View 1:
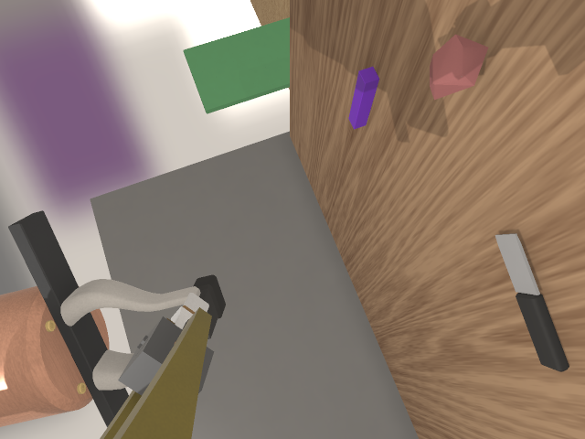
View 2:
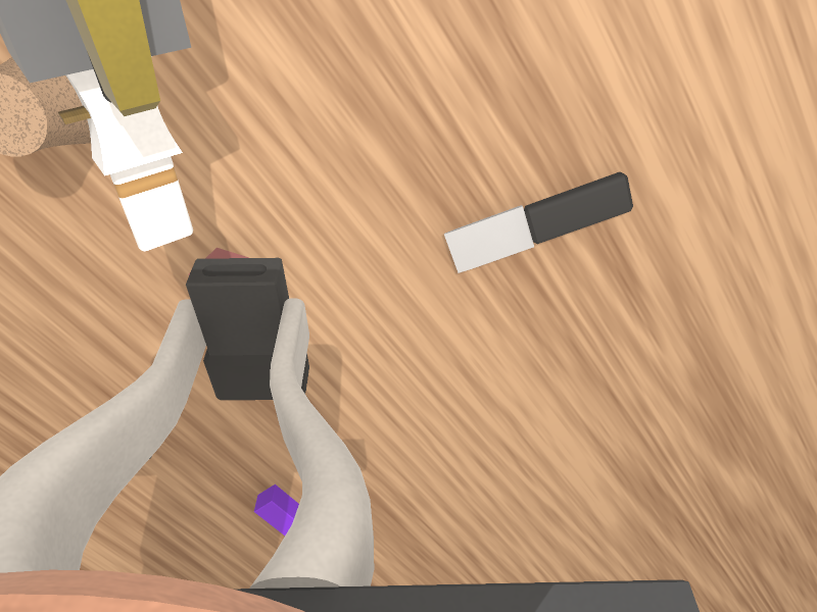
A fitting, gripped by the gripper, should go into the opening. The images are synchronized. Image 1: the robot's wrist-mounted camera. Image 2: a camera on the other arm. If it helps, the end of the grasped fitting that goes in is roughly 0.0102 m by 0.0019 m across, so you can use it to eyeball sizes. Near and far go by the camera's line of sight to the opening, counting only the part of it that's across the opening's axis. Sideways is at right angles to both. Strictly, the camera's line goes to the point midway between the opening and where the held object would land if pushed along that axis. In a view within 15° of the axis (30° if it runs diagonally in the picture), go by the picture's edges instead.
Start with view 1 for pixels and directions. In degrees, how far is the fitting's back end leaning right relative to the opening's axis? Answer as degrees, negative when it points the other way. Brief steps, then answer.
Leading end at (199, 299)
10 mm back along its center line: (193, 311)
If it were straight, that would be at (193, 311)
The difference has a component of 0.0 px right
At about 2.49 px/mm, that's 0.0 / 2.49 = 0.0 mm
Its back end leans asin(0.0 / 10) = 0° that way
Answer: 0

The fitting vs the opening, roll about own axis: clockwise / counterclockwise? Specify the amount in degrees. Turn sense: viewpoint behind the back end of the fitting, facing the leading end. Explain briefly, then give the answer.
Across its leading end, its midline runs from (190, 293) to (208, 306)
Matched to the opening, that would run from (195, 290) to (202, 309)
So it's rolled about 36° counterclockwise
Answer: counterclockwise, 36°

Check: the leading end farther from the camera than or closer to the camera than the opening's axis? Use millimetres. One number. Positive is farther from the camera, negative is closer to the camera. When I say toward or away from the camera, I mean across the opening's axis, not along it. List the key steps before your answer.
View 1: leading end at (199, 299), opening at (197, 325)
View 2: leading end at (167, 240), opening at (234, 270)
Let g be the gap along the axis, d the offset away from view 1's camera, and s the offset to the right in view 1
s ≈ -3.7 mm
In view 1 it looks -10.3 mm out along the axis: 0.56 g + 0.83 d + 0.01 s = -10.3
In view 2 it looks 8.0 mm out along the axis: 0.8 g - 0.52 d + 0.31 s = 8.0
Solving: g = 2.4 mm, d = -14.0 mm
Answer: -14.0

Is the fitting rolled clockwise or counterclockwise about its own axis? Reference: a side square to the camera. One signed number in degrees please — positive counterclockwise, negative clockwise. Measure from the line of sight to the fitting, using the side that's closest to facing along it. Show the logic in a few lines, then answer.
Across its leading end, its midline runs from (190, 293) to (208, 306)
Square to the camera, that would run from (189, 295) to (209, 304)
So it's rolled about 14° clockwise
Answer: -14
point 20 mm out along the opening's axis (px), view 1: (185, 352)
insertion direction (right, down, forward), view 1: [0.02, -0.33, 0.94]
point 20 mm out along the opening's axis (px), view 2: (208, 172)
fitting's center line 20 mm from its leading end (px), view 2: (132, 141)
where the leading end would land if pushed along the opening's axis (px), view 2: (170, 250)
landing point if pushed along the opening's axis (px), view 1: (200, 297)
